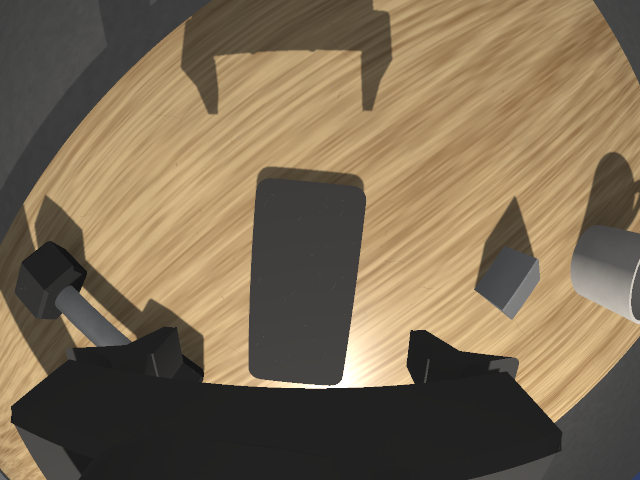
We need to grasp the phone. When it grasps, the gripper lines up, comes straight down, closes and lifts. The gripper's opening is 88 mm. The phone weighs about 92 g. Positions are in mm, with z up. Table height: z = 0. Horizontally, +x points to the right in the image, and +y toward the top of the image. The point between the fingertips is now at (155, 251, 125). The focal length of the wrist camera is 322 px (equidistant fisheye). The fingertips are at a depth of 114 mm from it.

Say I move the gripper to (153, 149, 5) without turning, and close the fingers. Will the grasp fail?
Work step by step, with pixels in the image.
Open fingertips: (251, 383) and (356, 384)
Their height above the table: 5 mm
Way in: clear.
The fingers overlap it by 4 mm from their tips.
They only catch its edge, so the first finger pushes it aside.
Answer: Yes

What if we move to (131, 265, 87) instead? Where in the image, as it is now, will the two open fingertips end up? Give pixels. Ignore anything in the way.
(164, 281) and (340, 284)

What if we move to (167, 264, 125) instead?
(205, 318) and (442, 316)

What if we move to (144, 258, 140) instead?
(135, 343) and (389, 353)

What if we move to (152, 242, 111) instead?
(188, 347) and (390, 350)
